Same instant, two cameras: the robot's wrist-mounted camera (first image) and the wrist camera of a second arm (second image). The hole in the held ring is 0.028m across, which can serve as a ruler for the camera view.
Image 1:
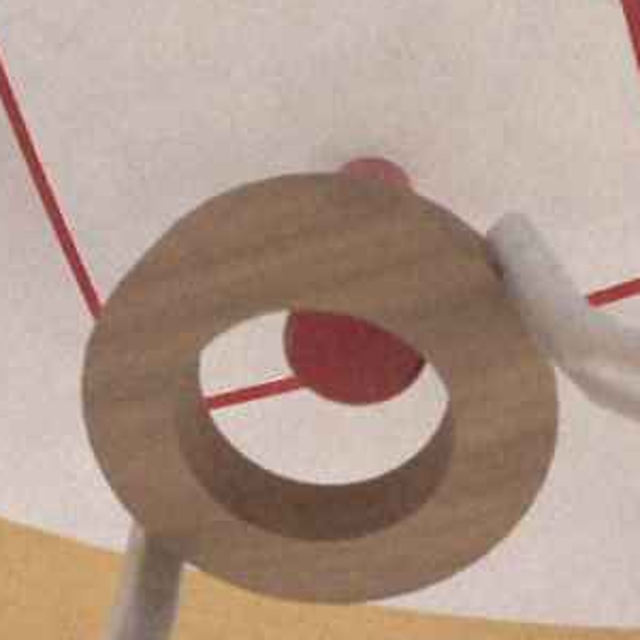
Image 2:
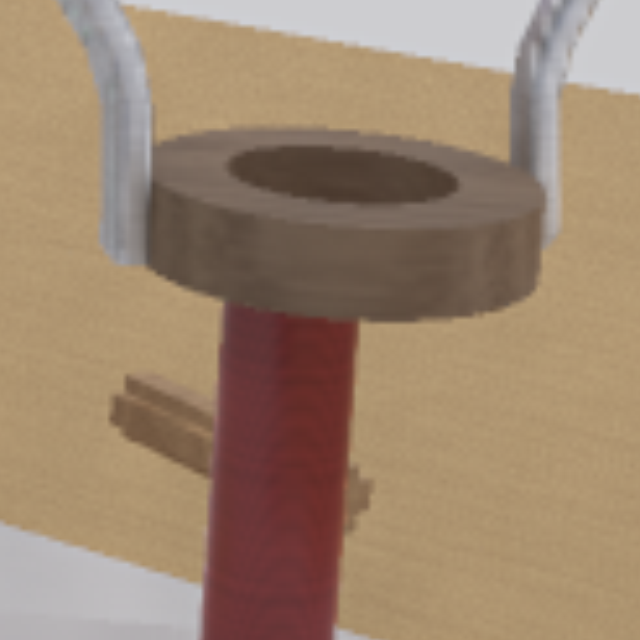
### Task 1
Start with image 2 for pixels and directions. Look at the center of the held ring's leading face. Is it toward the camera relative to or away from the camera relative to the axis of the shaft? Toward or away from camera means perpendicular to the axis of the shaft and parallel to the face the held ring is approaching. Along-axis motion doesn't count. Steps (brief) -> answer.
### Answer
Image 2: leading end at (335, 260), shaft at (294, 266)
Image 1: leading end at (323, 384), shaft at (355, 348)
Let g be the gap along the axis, d the offset away from image 2's camera, and s the offset to the right in image 2
s ≈ 4.8 mm
In image 2 it looks 1.1 mm out along the axis: 0.96 g + 0.27 d = 1.1
In image 1 it looks 4.4 mm out along the axis: 0.46 g + 0.82 d + 0.35 s = 4.4
Solving: g = 0.3 mm, d = 3.2 mm
Final answer: away

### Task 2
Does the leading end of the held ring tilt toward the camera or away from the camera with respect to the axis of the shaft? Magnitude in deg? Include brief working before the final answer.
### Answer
If it were straight, the held ring would be seen about 75° from end-on
It's seen about 75° from end-on
Its back end leans 75 - 75 = 0°
Final answer: 0 degrees
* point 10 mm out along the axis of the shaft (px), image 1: (350, 396)
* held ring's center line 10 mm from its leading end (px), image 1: (313, 435)
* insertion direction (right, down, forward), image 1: [0.12, -0.29, 0.95]
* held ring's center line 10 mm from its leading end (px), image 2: (342, 177)
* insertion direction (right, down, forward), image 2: [-0.07, 0.99, 0.09]
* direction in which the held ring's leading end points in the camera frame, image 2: [-0.07, 0.99, 0.09]
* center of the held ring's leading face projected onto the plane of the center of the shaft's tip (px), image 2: (335, 262)
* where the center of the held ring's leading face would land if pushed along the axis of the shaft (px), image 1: (323, 383)
